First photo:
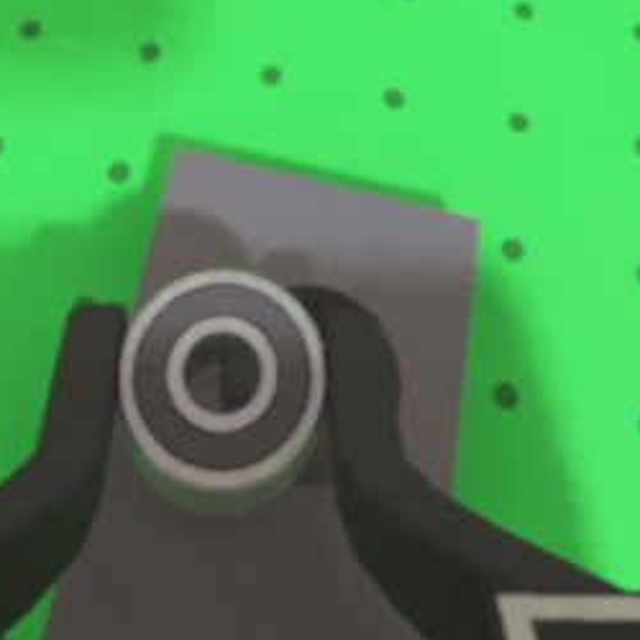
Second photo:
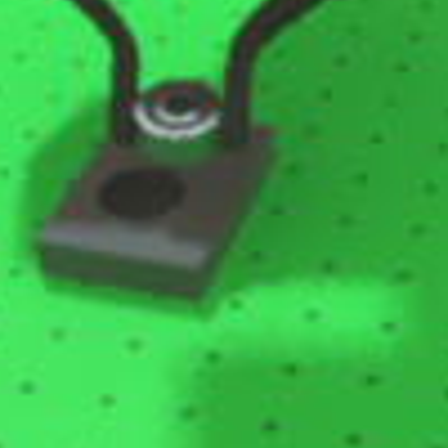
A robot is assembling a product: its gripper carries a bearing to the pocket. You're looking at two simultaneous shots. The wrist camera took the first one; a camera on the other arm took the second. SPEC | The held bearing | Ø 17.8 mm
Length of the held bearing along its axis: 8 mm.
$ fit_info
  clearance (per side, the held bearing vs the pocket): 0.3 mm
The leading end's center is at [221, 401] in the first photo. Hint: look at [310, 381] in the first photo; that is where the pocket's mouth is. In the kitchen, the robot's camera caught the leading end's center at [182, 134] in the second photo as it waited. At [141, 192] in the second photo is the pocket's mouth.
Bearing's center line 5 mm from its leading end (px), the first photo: [222, 382]
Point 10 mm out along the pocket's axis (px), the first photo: [319, 362]
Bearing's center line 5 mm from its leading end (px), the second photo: [180, 116]
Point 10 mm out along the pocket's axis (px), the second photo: [136, 153]
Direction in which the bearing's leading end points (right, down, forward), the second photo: [-0.03, 0.61, 0.79]
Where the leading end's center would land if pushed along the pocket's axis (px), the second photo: [187, 183]
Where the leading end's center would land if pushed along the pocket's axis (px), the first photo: [219, 421]
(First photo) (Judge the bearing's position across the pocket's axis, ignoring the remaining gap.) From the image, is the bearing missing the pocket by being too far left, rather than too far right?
Yes
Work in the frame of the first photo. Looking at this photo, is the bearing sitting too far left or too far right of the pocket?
It's sitting too far left.
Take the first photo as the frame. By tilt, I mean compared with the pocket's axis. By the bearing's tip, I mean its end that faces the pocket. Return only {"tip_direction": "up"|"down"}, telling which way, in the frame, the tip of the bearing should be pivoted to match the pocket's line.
{"tip_direction": "up"}
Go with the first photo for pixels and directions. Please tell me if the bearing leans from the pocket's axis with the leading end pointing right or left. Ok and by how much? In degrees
Right, 1°
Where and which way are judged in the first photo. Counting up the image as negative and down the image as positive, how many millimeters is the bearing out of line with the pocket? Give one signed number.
+3.7 mm
